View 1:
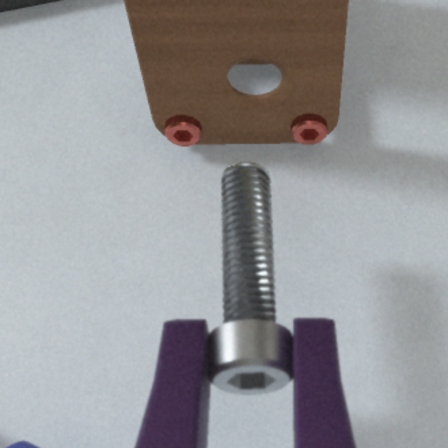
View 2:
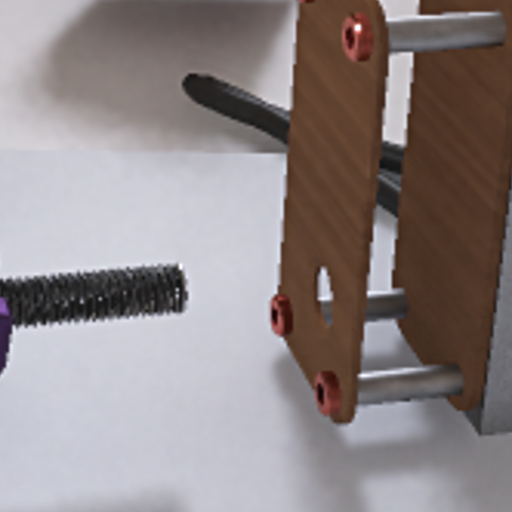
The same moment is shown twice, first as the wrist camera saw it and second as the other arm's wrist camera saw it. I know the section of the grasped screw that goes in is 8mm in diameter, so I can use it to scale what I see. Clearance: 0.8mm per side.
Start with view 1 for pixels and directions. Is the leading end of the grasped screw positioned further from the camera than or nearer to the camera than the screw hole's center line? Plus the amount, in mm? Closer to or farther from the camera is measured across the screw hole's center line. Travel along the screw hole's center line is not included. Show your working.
View 1: leading end at (245, 176), screw hole at (254, 83)
View 2: leading end at (180, 288), screw hole at (318, 297)
Let g be the gap along the axis, d the offset away from view 1's camera, and s the offset to the right in view 1
s ≈ -1.6 mm
In view 1 it looks 14.0 mm out along the axis: 0.74 g + 0.67 d = 14.0
In view 2 it looks -3.3 mm across the axis (down is positive): 0.83 d + 0.56 s = -3.3
Solving: g = 21.5 mm, d = -2.9 mm
Final answer: Nearer, 2.9 mm
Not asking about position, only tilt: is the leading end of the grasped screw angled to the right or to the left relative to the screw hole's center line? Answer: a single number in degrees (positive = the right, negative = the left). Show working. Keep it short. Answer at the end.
Leading end at (245, 176)
30 mm back along its center line: (250, 346)
If it were straight, that would be at (246, 348)
The difference has a component of 4.0 px to the right
At about 6.92 px/mm, that's 4.0 / 6.92 = 0.6 mm
Its rear end leans asin(0.6 / 30) = 1° that way, so its leading end points to the left
Final answer: -1
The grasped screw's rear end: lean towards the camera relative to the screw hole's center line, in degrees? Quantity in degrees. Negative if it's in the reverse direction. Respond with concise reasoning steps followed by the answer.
Leading end at (245, 176)
30 mm back along its center line: (250, 346)
If it were straight, that would be at (246, 348)
The difference has a component of 1.5 px nearer to the camera
At about 2.8 px/mm, that's 1.5 / 2.8 = 0.5 mm
Its rear end leans asin(0.5 / 30) = 1° that way, so its leading end points further from the camera
Final answer: 1
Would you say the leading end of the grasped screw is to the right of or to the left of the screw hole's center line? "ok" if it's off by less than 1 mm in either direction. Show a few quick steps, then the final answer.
Leading end at (245, 176), screw hole at (254, 83)
Gap along the axis ≈ 21.6 mm
Pushed straight in, it lands at (245, 70)
Its miss has a component of 9.4 px to the left
Scale that way ≈ 5.83 px/mm
Offset = 9.4 / 5.83 = 1.6 mm
Final answer: Left
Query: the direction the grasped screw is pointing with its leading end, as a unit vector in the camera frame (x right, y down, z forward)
[-0.06, -0.92, 0.40]
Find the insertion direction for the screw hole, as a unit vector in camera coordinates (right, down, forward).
[-0.04, -0.92, 0.38]
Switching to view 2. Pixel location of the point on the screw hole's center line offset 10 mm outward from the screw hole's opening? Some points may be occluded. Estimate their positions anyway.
(256, 303)
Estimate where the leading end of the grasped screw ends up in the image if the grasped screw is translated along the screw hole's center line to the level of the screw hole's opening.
(316, 275)
